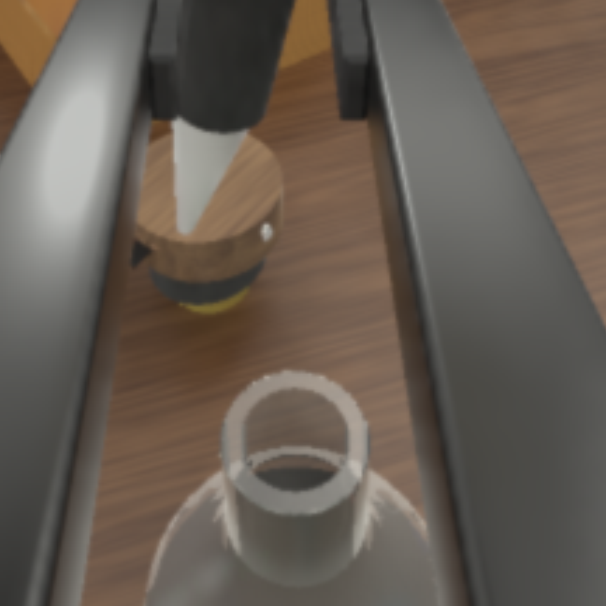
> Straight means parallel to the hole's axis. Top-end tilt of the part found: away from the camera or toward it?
The top end is tilted 4° away from the camera.
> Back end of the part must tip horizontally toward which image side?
Left
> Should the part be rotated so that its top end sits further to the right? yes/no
no
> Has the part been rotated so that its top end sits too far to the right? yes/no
yes
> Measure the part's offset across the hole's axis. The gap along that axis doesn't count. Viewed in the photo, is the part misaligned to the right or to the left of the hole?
Left
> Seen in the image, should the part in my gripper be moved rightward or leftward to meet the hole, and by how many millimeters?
Rightward, 15 mm
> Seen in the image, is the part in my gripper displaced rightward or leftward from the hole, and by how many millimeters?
Leftward, 15 mm
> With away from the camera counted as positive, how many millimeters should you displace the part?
4 mm
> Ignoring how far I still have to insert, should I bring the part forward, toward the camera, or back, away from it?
I should bring it back.
